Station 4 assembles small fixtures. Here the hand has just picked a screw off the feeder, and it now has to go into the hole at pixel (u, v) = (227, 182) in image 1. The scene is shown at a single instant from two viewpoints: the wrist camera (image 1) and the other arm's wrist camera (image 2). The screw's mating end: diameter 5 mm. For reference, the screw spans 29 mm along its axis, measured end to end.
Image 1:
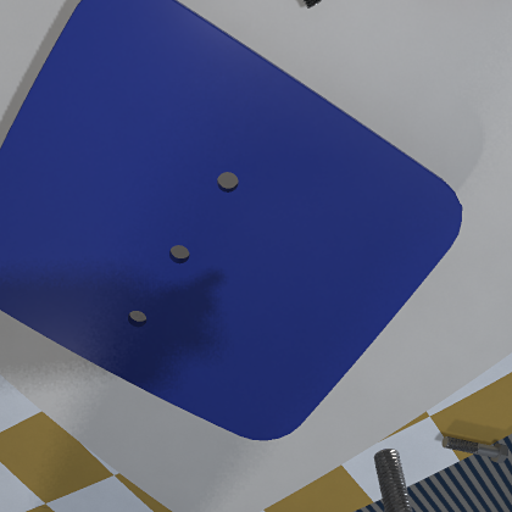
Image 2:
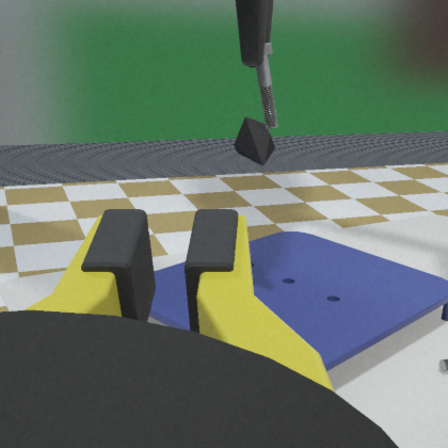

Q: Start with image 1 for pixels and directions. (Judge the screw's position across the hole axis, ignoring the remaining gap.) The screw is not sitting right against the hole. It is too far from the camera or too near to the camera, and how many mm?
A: Too far from the camera, by 30.0 mm.

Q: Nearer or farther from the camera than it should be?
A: farther

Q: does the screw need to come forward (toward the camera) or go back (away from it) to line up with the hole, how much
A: forward, 30.0 mm

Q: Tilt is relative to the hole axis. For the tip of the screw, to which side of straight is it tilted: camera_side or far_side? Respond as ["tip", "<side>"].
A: ["tip", "camera_side"]

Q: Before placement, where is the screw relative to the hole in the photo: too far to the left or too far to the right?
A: It's too far to the right.

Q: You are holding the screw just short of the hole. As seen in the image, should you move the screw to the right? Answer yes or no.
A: No

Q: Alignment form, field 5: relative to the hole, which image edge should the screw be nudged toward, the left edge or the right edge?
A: Left edge
